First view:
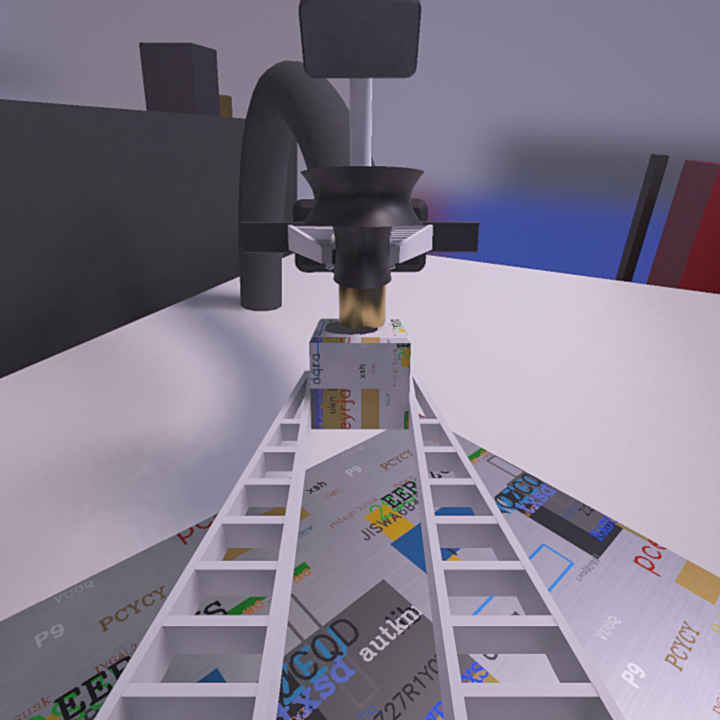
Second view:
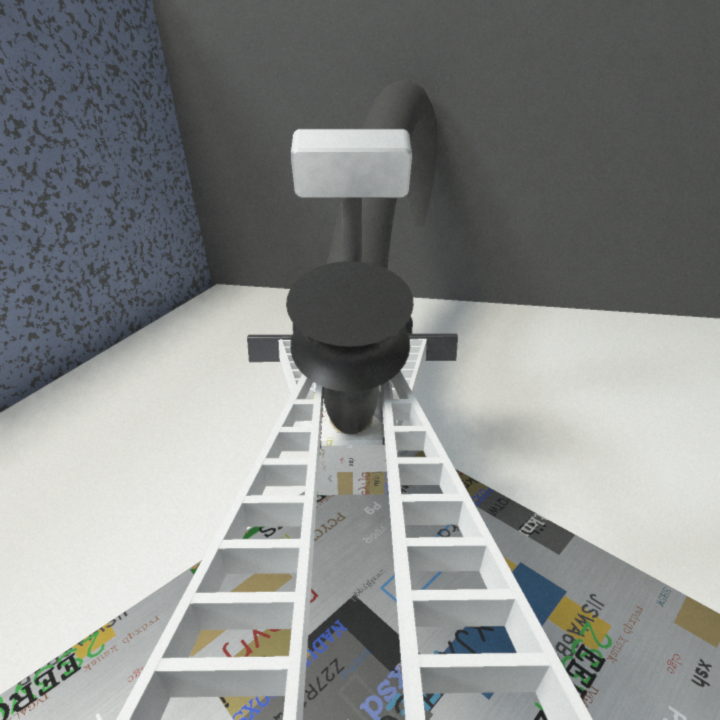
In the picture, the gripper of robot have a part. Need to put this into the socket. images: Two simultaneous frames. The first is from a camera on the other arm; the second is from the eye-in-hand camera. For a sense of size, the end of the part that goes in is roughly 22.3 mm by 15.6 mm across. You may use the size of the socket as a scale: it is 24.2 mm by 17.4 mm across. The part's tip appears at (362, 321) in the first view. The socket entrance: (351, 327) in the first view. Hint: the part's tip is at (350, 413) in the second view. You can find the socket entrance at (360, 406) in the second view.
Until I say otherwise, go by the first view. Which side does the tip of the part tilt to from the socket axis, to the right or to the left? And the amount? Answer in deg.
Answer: 0 degrees
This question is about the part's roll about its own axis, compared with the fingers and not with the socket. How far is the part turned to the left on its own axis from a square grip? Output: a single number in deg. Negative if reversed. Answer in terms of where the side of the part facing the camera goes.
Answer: 0
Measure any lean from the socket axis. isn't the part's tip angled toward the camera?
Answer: no
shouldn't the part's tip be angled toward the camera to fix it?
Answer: yes
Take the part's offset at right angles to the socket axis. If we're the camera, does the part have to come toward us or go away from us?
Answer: toward us
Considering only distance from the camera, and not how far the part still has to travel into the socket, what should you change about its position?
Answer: Move it closer to the camera
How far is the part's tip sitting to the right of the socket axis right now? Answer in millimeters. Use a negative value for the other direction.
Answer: 3.7
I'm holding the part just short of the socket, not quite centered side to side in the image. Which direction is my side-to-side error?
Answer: Rightward.
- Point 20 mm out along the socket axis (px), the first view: (351, 265)
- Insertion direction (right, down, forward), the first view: [0.00, 0.97, 0.26]
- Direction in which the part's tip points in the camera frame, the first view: [0.00, 0.96, 0.29]
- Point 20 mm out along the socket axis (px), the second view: (361, 364)
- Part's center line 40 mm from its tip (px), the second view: (350, 318)
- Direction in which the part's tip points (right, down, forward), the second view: [-0.01, 0.80, 0.59]
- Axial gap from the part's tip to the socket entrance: 1.0 mm
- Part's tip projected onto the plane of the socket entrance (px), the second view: (350, 415)
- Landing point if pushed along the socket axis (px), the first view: (362, 324)
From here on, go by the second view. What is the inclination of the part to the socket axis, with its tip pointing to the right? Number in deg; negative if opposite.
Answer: 0
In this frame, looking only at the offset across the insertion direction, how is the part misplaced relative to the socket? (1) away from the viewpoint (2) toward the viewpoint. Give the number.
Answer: 2
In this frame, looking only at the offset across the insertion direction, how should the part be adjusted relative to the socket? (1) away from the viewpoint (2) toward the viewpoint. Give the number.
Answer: 1
